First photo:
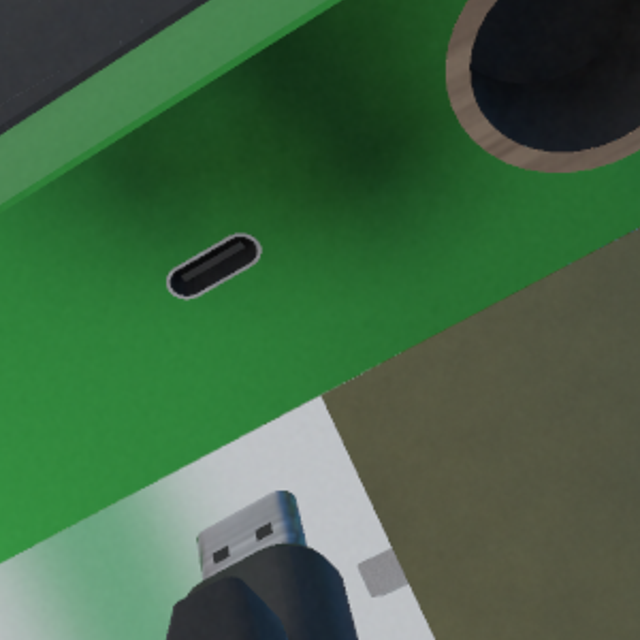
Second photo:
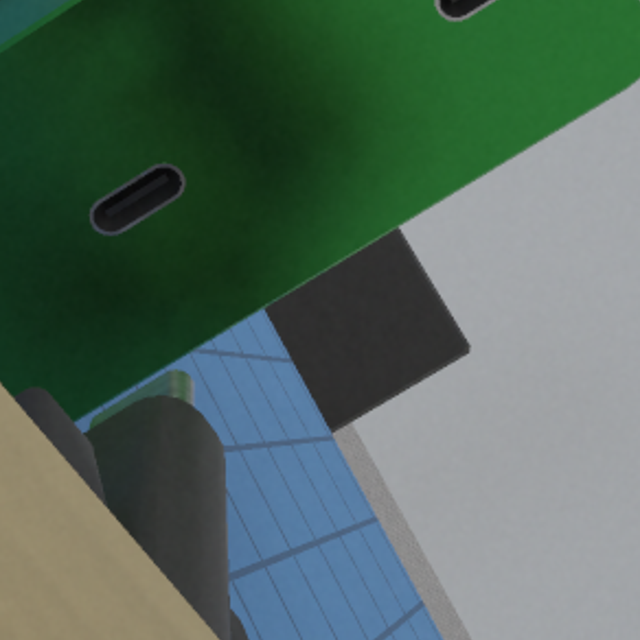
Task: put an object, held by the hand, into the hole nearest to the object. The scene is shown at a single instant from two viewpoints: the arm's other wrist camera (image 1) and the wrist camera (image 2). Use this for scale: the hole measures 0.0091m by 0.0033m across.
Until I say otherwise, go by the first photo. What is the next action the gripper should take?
Swing the object's tail end 4° left and 4° to the near side, pivoting on its leading end. Shift the object 0.5 mm left and 0.5 mm to the near side. Then slide it straight in.
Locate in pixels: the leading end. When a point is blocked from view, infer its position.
x=245, y=518
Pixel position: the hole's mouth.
x=213, y=266
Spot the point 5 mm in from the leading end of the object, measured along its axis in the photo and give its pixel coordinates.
x=255, y=570
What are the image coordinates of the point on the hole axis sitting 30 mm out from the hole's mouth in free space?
x=235, y=486
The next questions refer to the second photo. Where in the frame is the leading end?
x=141, y=405
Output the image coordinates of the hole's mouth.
x=137, y=199
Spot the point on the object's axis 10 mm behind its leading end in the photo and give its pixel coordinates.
x=135, y=490
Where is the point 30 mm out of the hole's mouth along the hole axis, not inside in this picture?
x=148, y=386
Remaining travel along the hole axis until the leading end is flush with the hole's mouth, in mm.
32.9 mm
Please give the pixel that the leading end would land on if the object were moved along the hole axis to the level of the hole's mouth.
x=130, y=195
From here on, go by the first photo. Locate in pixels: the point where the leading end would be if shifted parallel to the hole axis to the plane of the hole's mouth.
x=219, y=270
